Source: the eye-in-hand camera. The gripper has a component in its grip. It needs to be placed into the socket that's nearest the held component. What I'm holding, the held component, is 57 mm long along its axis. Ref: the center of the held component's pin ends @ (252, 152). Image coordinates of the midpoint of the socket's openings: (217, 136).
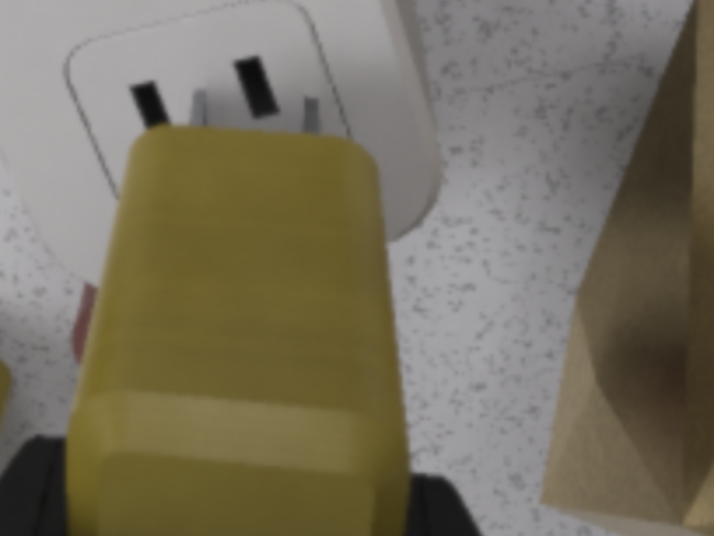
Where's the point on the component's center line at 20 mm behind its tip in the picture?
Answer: (246, 264)
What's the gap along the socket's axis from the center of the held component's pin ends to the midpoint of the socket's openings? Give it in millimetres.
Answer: 0.3 mm
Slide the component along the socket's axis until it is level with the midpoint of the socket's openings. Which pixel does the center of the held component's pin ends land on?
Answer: (252, 151)
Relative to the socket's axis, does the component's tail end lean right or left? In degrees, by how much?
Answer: 1° right
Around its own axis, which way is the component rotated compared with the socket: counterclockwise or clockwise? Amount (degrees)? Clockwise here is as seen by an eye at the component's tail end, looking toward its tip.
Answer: 20° clockwise
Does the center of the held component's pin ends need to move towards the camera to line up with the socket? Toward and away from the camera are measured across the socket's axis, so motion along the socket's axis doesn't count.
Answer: yes
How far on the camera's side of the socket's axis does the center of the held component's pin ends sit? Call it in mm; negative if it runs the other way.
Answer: -1.5
